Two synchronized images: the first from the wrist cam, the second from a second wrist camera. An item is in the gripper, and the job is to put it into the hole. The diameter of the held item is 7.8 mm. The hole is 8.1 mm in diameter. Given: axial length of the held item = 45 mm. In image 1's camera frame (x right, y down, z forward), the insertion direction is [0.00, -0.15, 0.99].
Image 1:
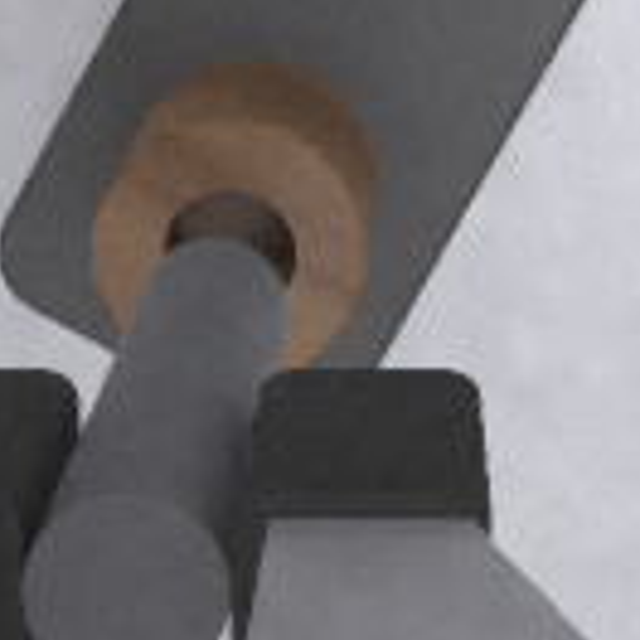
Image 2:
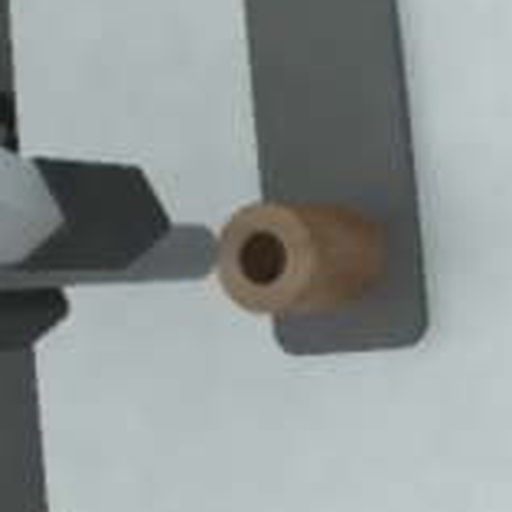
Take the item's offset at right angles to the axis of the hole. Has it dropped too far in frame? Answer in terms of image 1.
No
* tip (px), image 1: [214, 309]
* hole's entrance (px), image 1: [229, 255]
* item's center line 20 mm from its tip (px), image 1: [182, 412]
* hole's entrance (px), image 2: [262, 258]
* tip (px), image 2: [194, 251]
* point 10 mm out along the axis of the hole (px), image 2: [226, 259]
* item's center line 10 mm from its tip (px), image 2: [153, 252]
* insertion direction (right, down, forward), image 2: [0.55, 0.02, 0.84]
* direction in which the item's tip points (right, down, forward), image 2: [0.55, 0.02, 0.84]
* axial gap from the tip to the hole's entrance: 17.9 mm
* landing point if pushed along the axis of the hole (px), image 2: [260, 250]
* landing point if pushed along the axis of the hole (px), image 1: [235, 238]

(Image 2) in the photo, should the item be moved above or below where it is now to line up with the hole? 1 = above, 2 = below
2

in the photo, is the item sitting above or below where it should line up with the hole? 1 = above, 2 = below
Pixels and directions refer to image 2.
1
